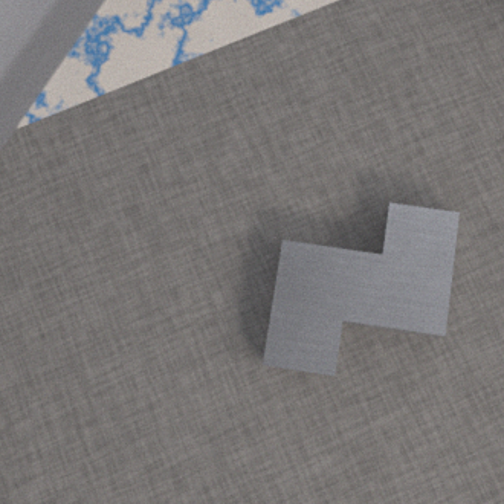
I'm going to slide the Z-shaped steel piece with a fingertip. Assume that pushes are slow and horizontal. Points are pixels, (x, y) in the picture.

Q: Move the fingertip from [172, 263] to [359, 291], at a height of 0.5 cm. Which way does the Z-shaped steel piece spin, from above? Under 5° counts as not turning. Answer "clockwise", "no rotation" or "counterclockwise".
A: no rotation
